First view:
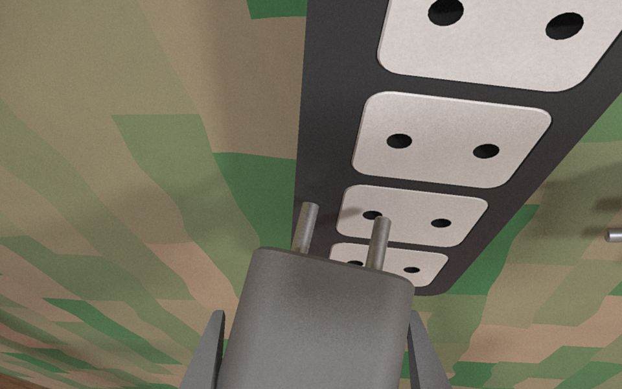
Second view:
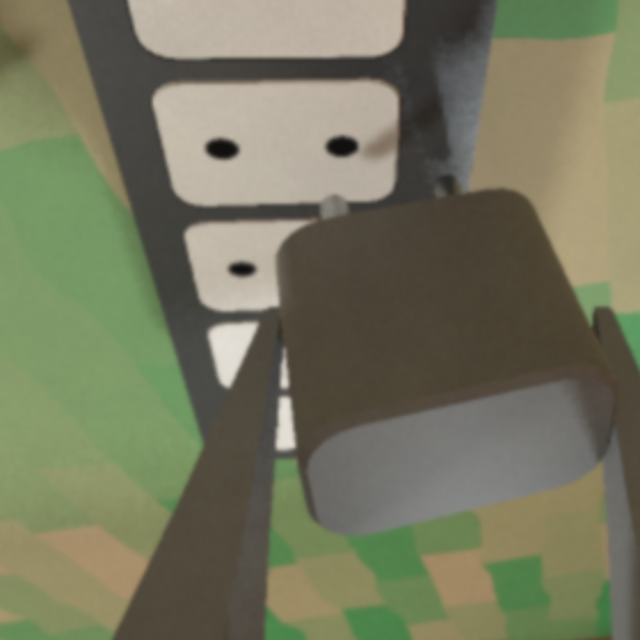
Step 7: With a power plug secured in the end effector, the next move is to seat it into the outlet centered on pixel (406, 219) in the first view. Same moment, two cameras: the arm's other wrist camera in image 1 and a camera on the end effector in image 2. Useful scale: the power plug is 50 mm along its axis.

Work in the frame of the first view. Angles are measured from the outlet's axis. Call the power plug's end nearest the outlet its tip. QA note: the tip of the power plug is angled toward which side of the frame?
Right
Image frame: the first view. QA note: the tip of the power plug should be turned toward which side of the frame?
Left
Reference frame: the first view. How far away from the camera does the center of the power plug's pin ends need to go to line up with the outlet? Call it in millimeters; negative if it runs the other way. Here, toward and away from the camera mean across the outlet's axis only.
10
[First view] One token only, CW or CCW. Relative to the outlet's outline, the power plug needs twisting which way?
CW
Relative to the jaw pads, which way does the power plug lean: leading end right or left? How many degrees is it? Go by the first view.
right, 13 degrees
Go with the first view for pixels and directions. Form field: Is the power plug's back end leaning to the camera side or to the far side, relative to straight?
The back end leans 10° to the far side.
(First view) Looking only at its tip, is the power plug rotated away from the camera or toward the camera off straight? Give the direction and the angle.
Toward the camera, 10°
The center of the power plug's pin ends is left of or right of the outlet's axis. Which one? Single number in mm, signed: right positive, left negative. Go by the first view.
-16
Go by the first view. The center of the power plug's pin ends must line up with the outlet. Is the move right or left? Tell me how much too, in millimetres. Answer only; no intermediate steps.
right, 16 mm
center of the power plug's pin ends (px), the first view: (347, 210)
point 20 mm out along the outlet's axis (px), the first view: (406, 288)
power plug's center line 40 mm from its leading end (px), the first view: (311, 370)
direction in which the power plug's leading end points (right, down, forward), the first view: [0.23, -0.91, 0.33]
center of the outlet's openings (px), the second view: (282, 147)
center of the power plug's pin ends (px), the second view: (389, 192)
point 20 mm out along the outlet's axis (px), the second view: (277, 251)
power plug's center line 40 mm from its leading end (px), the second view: (446, 391)
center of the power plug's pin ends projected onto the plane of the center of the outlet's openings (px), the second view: (388, 175)
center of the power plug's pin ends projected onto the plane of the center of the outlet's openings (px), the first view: (347, 198)
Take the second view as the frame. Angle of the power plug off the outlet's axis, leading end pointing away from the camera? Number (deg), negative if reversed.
11
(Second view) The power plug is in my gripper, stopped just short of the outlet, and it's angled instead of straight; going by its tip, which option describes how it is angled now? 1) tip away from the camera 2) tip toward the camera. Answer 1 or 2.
1
